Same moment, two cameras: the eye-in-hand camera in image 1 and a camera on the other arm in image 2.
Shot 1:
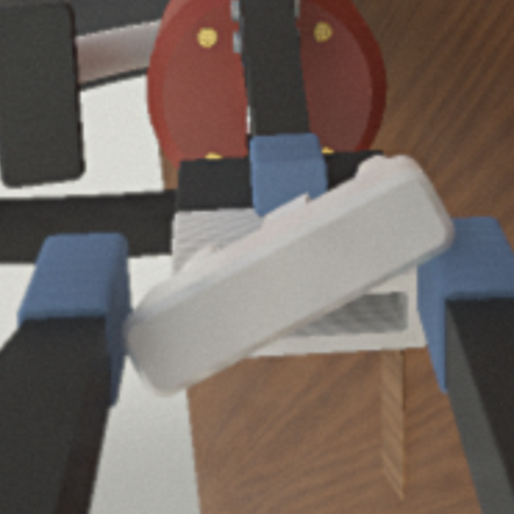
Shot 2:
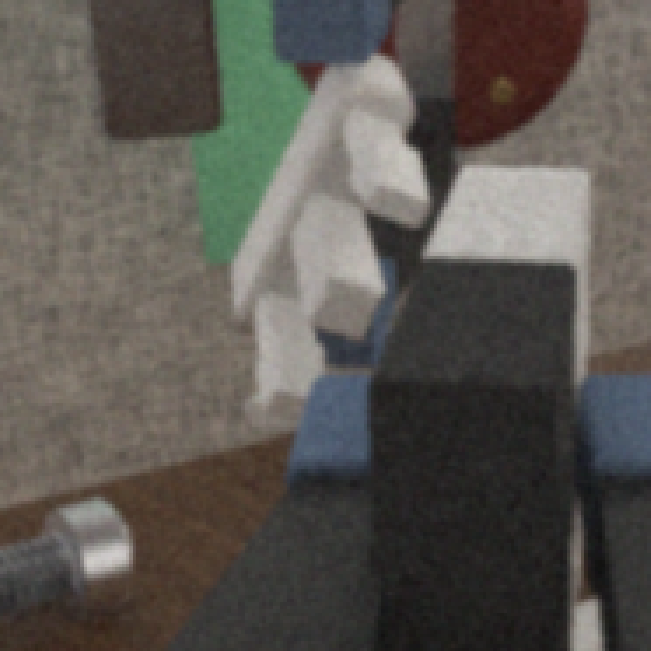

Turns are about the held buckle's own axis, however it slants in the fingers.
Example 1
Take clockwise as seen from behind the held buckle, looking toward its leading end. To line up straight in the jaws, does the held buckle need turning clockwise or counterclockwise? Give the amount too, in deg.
clockwise, 26 deg
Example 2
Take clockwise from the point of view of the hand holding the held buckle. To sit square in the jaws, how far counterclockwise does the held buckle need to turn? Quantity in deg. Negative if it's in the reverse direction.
-26
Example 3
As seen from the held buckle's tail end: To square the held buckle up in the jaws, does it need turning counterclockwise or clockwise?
clockwise
